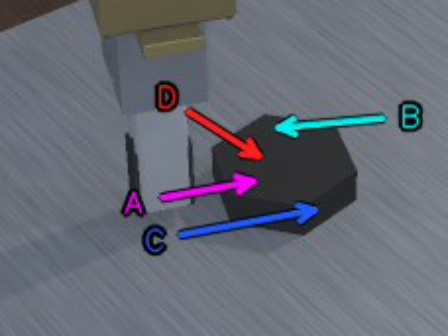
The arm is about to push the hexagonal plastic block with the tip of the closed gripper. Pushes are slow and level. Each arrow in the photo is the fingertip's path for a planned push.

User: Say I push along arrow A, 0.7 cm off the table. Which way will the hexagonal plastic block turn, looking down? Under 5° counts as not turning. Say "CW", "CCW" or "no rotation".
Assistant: no rotation

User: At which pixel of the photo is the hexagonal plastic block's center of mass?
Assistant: (283, 173)

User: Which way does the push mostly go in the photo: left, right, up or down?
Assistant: right

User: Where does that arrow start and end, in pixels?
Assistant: From (162, 197) to (252, 181)
